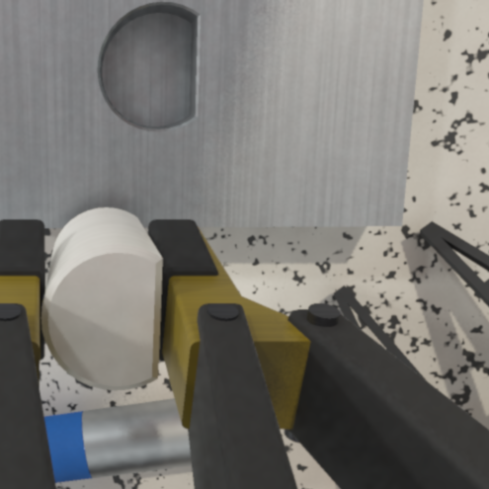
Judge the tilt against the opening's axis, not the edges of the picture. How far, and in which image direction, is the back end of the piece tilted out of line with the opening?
4° to the right

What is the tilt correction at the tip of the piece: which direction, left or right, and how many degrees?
Right, 4°

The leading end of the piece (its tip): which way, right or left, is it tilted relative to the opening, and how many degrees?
Left, 4°

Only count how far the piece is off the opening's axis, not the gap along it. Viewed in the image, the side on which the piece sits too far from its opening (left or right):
Left

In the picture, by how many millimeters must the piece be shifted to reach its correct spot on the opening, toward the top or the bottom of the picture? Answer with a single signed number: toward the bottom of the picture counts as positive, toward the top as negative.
-43.7 mm

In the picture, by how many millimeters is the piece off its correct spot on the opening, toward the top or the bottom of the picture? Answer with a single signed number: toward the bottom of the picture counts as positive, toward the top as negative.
+43.7 mm

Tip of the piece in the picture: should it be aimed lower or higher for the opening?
higher

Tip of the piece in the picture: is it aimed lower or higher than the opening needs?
lower

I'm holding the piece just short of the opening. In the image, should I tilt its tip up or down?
Up
